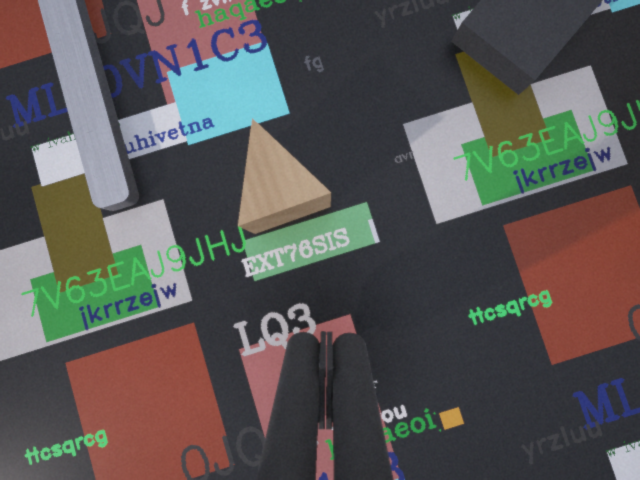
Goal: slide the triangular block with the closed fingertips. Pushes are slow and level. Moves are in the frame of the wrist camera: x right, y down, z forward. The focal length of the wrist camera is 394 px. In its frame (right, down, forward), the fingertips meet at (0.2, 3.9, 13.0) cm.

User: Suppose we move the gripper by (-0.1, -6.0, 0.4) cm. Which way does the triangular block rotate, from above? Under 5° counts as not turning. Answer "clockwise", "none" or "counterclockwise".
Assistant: counterclockwise
